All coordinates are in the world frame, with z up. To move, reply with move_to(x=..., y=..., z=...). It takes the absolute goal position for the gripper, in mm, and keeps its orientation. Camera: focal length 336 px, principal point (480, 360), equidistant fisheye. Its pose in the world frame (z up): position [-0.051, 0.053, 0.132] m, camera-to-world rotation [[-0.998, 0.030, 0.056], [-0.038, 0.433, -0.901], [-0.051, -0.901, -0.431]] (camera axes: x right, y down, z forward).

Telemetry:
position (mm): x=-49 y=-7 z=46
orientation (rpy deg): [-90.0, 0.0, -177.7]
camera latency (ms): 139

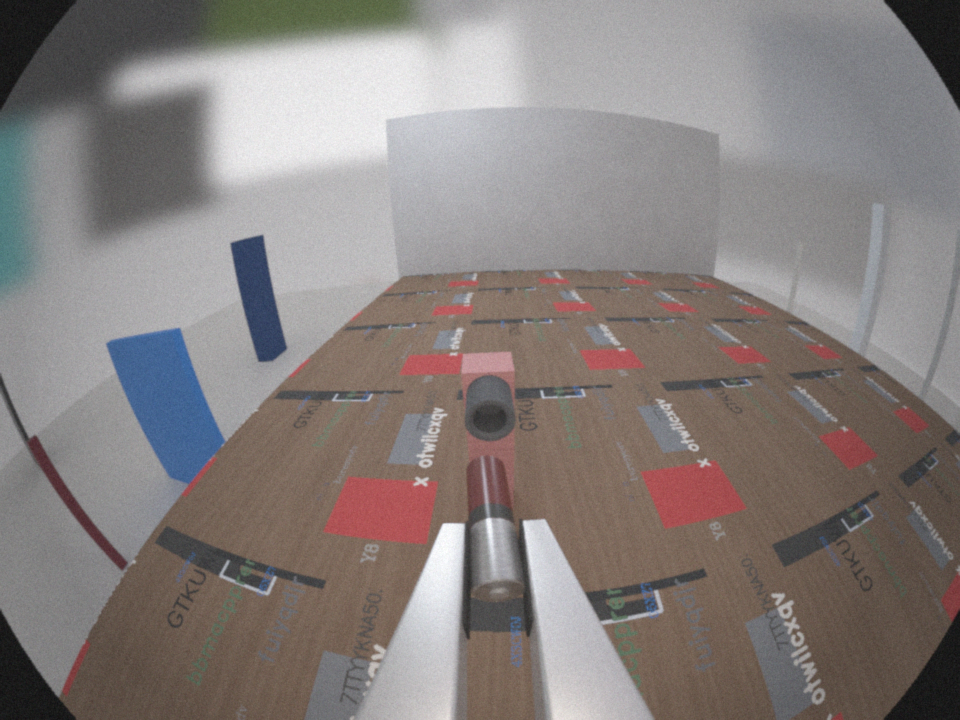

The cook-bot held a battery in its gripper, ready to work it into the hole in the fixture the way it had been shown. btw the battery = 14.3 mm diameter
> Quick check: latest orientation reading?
[-90.0, 0.0, -177.7]
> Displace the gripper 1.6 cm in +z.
move_to(x=-49, y=-7, z=62)
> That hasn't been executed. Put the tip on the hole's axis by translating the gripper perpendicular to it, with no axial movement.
move_to(x=-51, y=-7, z=49)
